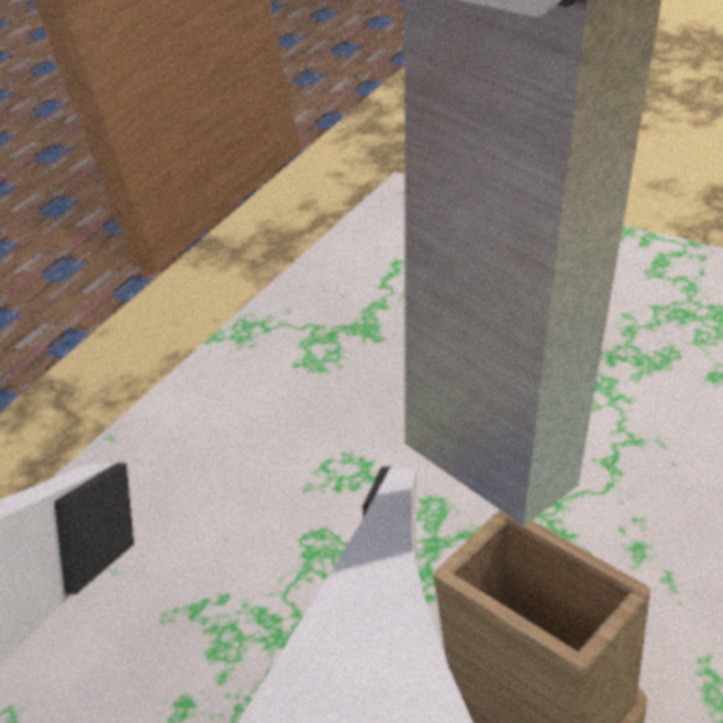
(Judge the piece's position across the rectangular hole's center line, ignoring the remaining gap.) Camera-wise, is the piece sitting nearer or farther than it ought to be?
nearer
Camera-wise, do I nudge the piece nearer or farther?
farther
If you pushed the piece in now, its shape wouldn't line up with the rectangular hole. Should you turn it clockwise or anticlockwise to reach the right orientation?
Turn it anticlockwise.
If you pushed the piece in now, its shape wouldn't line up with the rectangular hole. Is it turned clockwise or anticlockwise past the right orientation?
It's turned clockwise past it.
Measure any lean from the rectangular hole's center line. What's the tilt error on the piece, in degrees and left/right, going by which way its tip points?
6.3° left
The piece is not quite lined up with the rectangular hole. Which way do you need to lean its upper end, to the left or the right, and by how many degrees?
To the left, 6.3°
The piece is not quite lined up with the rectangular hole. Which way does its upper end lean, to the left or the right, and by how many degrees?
To the right, 6.3°
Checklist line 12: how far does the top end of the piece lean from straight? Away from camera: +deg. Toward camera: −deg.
3.4°
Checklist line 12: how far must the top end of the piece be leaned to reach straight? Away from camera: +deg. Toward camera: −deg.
-3.4°
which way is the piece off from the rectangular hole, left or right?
left
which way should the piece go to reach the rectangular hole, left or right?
right
